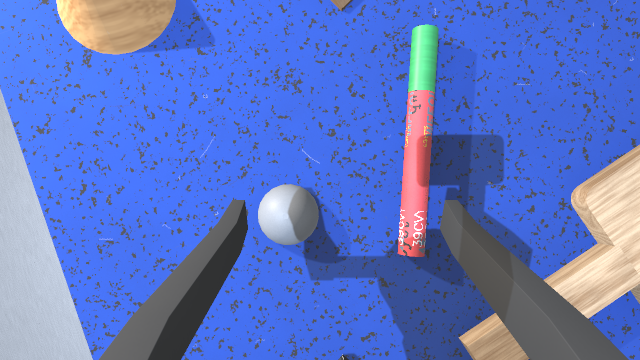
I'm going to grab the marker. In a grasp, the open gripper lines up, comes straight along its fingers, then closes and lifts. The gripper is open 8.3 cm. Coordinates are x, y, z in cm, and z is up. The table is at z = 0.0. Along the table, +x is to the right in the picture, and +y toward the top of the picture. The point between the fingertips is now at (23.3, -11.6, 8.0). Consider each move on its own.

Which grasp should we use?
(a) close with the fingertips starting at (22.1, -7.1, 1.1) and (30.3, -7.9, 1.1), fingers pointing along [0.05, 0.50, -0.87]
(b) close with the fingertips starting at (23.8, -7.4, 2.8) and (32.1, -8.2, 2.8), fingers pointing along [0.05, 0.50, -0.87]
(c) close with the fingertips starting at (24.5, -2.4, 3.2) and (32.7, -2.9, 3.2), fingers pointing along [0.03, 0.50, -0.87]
(a)

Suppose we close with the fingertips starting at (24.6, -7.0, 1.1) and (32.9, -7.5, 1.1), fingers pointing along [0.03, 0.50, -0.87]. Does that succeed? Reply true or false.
true

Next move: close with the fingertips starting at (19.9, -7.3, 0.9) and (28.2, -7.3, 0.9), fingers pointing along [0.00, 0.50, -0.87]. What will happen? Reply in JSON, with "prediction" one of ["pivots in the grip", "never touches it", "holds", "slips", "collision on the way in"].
{"prediction": "collision on the way in"}
